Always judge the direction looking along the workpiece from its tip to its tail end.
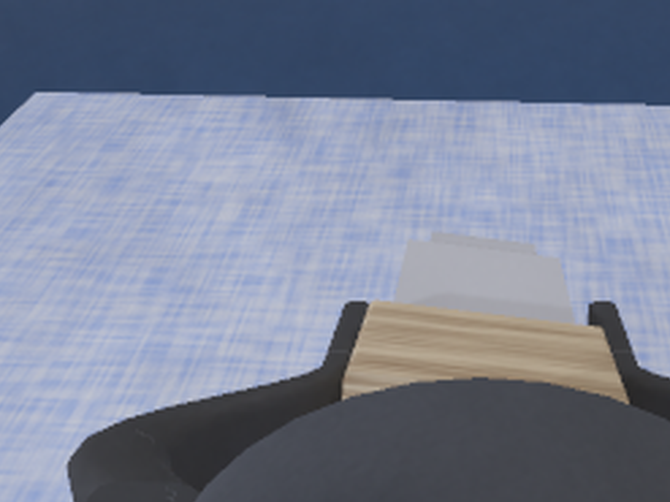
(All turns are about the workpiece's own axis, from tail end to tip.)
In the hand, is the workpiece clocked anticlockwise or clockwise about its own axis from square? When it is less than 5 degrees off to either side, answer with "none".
anticlockwise
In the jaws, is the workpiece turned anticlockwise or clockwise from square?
anticlockwise
